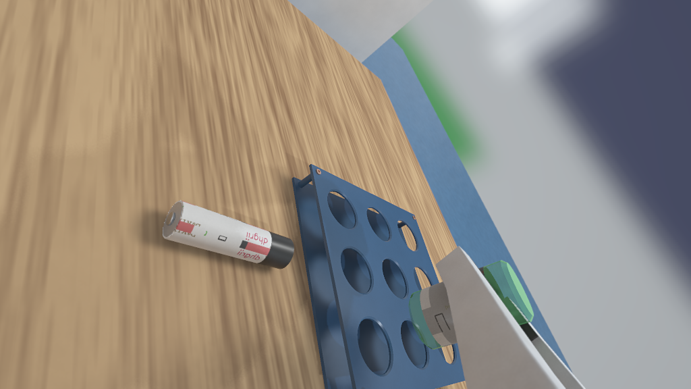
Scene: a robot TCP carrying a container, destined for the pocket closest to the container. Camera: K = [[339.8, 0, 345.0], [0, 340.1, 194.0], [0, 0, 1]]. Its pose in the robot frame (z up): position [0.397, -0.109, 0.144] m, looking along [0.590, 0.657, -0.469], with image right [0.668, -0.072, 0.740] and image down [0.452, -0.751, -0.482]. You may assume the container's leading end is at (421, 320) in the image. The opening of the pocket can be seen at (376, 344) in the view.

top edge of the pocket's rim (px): (367, 318)
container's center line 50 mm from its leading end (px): (514, 290)

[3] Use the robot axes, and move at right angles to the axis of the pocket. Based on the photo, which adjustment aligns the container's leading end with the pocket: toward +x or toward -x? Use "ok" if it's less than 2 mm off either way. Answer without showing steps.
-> +x

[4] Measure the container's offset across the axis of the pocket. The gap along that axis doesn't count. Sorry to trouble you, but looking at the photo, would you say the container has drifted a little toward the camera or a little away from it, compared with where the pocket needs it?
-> toward

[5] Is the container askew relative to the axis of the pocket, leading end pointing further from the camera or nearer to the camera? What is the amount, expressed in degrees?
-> nearer, 5 deg

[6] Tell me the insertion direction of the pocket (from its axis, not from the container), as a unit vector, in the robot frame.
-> [0.00, 0.00, -1.00]
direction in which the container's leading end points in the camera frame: [-0.80, 0.44, 0.41]

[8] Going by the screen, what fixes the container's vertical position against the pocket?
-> Bring it lower
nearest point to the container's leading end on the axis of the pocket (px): (426, 327)
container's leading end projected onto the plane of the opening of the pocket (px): (370, 339)
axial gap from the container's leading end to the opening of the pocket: 35.0 mm
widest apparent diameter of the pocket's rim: 59 px
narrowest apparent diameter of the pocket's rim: 30 px

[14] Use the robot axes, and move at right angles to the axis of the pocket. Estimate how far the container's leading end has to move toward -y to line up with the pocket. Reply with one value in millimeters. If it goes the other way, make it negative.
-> +2.2

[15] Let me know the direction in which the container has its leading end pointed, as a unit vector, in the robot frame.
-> [-0.09, -0.01, -1.00]

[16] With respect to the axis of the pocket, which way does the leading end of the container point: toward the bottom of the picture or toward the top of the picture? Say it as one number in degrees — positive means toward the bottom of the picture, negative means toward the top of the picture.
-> -1
